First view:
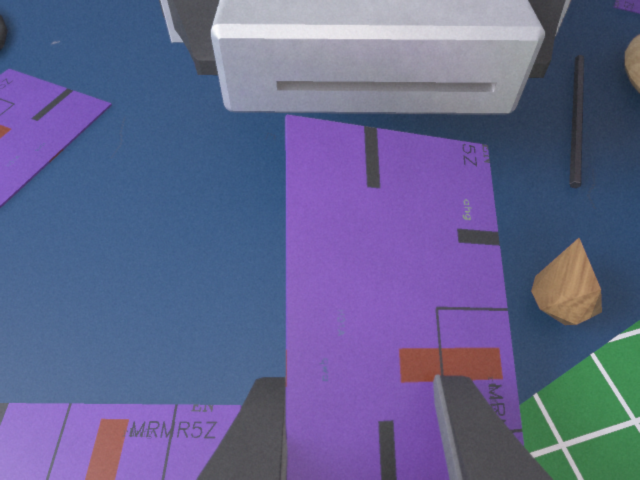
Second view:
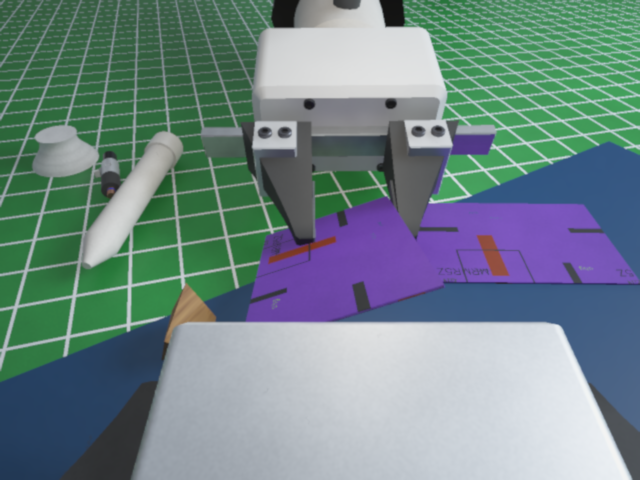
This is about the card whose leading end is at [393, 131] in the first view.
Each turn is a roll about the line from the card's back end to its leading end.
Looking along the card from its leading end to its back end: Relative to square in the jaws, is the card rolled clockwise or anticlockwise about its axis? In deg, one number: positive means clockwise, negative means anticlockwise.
-18
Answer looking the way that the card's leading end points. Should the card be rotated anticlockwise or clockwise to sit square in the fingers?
Anticlockwise
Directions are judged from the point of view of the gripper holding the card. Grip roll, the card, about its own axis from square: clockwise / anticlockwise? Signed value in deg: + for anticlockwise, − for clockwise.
-18
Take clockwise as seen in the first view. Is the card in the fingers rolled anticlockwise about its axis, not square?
No
